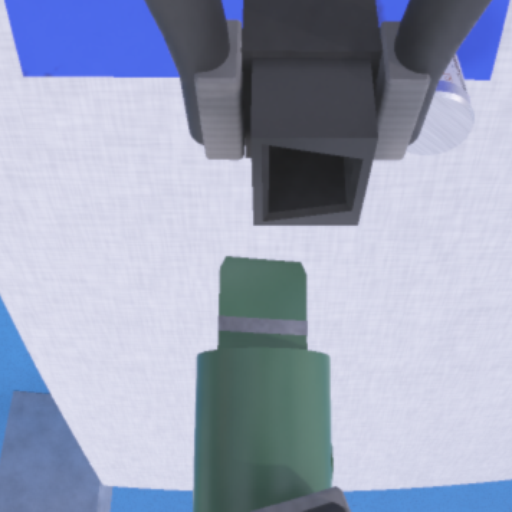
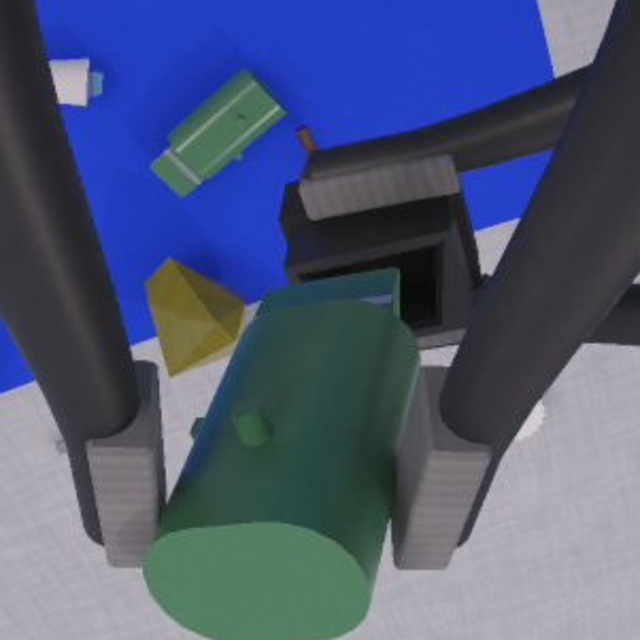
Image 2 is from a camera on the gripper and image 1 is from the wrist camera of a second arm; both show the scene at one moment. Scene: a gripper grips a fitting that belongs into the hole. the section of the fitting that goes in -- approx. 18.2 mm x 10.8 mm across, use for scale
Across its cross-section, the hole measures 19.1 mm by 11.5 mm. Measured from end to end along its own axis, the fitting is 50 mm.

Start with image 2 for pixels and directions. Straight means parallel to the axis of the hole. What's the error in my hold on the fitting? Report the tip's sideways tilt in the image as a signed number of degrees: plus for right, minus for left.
8°
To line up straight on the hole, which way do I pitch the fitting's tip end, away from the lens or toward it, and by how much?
Away from the lens, 2°
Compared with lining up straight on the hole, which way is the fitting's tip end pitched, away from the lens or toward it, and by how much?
Toward the lens, 2°
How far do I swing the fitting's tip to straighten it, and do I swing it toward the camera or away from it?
2°, away from the camera
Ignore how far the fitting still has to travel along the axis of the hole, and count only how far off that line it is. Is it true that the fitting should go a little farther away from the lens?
Yes
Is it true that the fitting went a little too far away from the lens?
No
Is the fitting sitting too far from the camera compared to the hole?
No
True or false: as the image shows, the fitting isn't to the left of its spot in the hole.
False
